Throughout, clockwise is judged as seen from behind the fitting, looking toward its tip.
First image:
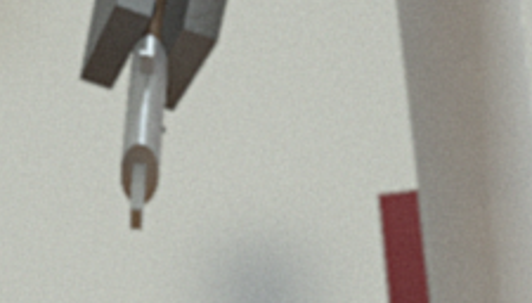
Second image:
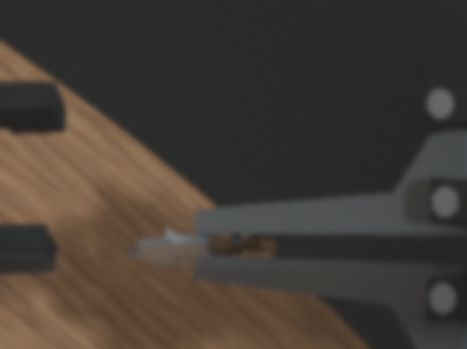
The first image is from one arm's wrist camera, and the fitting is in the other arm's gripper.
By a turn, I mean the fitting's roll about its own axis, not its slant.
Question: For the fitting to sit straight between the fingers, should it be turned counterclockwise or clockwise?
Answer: counterclockwise

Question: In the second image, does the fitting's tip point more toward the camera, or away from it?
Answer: away
